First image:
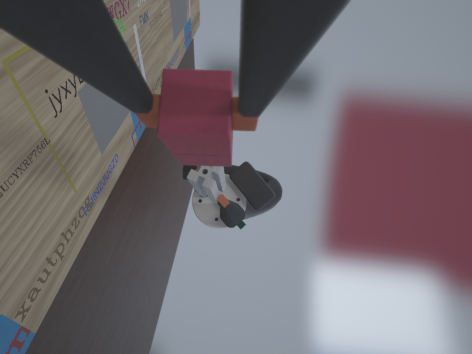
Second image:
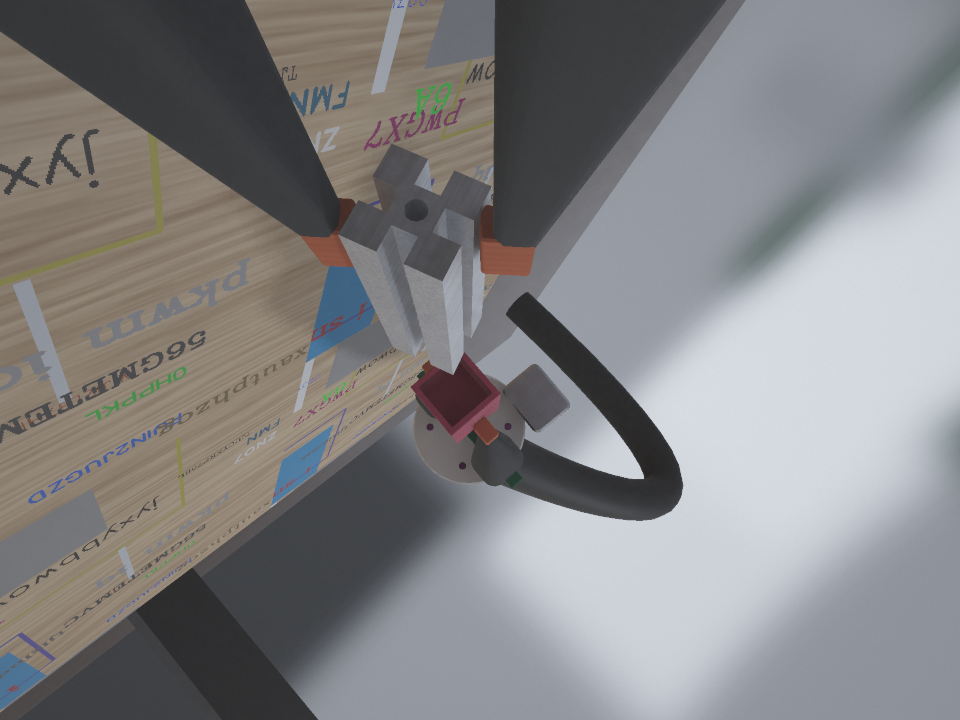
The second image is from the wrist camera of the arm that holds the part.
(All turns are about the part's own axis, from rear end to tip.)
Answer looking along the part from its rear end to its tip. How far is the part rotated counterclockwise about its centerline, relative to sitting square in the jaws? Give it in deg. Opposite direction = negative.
-22
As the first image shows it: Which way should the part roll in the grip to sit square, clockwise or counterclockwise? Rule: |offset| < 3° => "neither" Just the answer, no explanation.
Clockwise
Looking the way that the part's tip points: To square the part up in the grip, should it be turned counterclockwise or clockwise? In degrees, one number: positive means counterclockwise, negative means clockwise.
22
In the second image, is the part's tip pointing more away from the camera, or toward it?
Away
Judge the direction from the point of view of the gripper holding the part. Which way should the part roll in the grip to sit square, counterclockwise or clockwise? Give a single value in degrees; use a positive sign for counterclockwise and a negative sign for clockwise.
22
